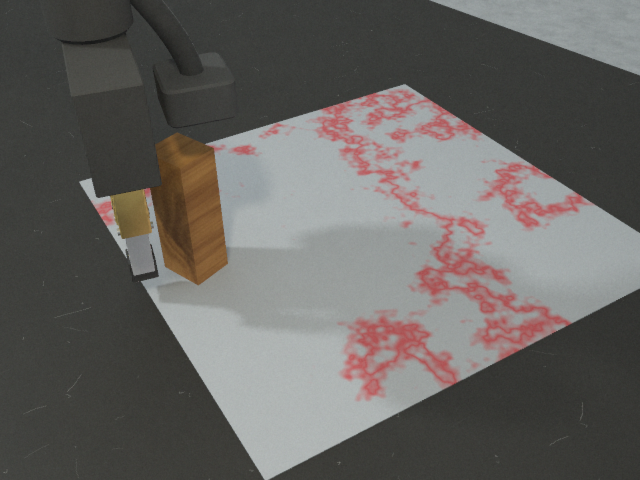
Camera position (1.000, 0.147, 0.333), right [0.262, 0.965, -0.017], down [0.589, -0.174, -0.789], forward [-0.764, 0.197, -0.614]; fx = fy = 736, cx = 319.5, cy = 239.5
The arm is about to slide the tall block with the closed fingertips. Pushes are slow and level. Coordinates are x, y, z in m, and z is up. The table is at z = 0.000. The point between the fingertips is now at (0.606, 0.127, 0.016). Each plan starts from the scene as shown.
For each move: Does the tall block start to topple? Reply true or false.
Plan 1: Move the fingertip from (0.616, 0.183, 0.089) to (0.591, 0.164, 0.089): true
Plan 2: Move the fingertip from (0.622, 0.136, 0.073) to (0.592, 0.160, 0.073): true
